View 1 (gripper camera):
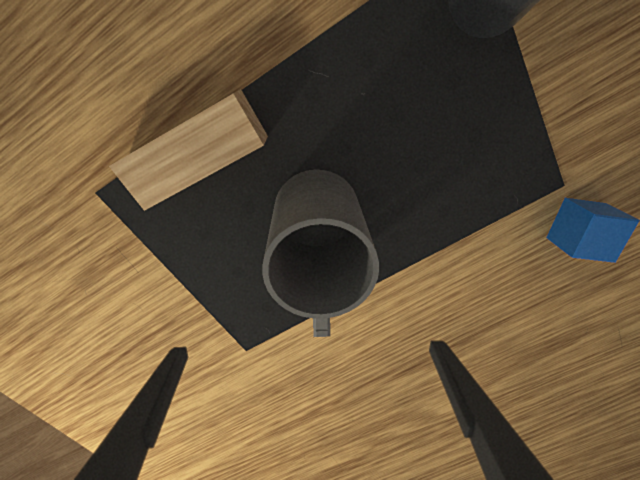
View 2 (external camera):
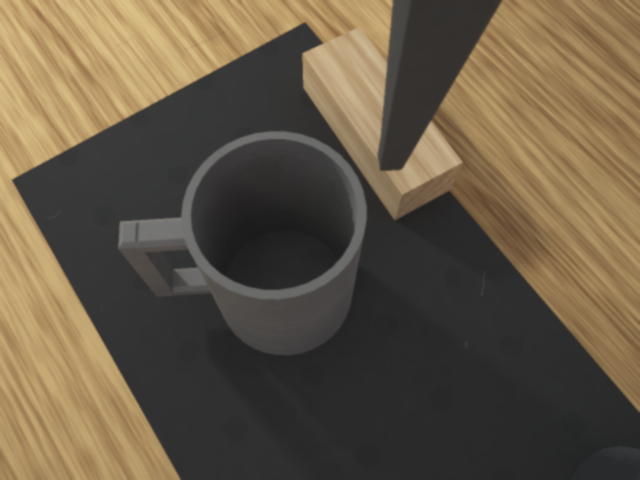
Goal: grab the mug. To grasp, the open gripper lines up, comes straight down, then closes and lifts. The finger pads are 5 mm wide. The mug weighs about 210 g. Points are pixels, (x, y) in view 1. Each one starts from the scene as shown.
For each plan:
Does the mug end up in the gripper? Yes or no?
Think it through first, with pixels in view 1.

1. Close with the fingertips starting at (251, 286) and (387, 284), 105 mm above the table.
Way in: clear.
Between the pads: nothing. They close 7 mm short of it.
Answer: No

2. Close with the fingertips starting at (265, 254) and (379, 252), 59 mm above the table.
Way in: clear.
The fingers overlap it by 39 mm from their tips.
Width at the pads: 68 mm
Once gripped, the pads press on it about 10° from head-on.
Weight: about 210 g
Center of mass: (318, 240), 4 mm horizontally from the middle of where it's gripped
The pads can hold that.
Answer: Yes

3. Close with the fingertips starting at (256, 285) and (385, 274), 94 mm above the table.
Way in: clear.
The fingers overlap it by 4 mm from their tips.
Width at the pads: 68 mm
Once gripped, the pads press on it about 10° from head-on.
Weight: about 210 g
Center of mass: (318, 240), 2 mm horizontally from the middle of where it's gripped
The pads can hold that.
Answer: Yes

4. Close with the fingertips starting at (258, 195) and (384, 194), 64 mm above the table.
Way in: clear.
The fingers overlap it by 35 mm from their tips.
They only catch its edge, so the first finger pushes it aside.
Answer: No

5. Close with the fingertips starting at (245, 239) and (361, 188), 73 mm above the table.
Way in: clear.
The fingers overlap it by 25 mm from their tips.
They meet a corner or a slope.
That's too steep for friction to hold.
Answer: No

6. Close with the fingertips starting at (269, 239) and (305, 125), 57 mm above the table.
Way in: a finger hits the mug at (266, 272).
Answer: No
